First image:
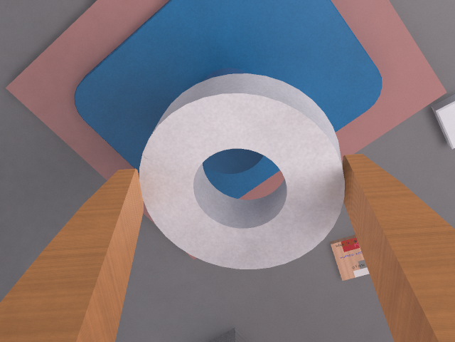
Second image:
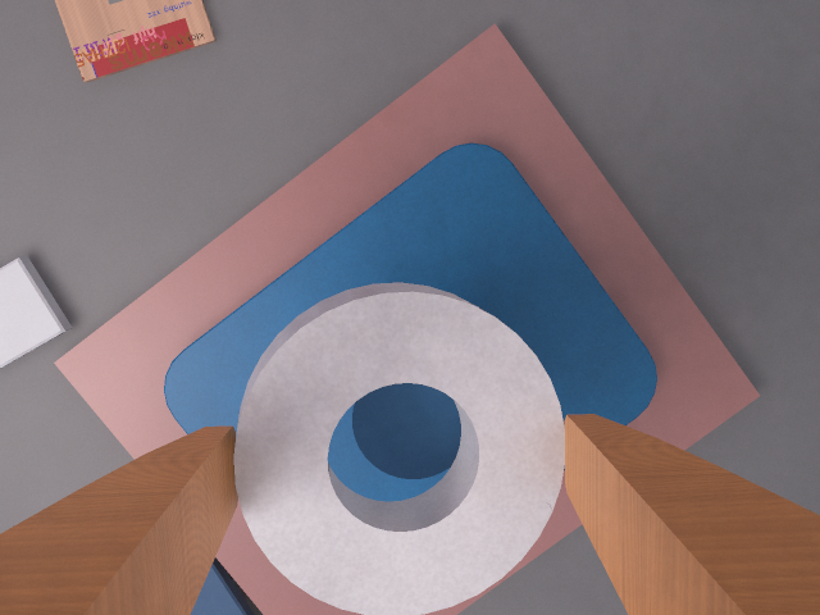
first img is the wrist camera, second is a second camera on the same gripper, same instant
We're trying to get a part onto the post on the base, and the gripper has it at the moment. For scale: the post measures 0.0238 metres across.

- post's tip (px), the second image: [413, 420]
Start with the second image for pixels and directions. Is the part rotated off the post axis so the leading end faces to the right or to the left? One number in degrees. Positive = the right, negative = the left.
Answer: -7
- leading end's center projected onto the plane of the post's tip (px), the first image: [243, 143]
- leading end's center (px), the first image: [244, 163]
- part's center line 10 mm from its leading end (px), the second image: [400, 450]
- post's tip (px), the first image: [230, 141]
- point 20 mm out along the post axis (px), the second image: [416, 450]
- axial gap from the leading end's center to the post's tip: 13.2 mm
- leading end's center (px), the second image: [392, 434]
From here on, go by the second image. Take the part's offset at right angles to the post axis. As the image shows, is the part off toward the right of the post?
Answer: No
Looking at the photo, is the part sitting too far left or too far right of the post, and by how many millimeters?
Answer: Too far left, 4.1 mm
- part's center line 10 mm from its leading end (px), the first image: [241, 181]
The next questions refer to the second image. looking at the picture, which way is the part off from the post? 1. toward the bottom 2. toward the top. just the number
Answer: 2
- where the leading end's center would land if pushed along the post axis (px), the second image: [392, 415]
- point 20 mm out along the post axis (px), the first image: [230, 173]
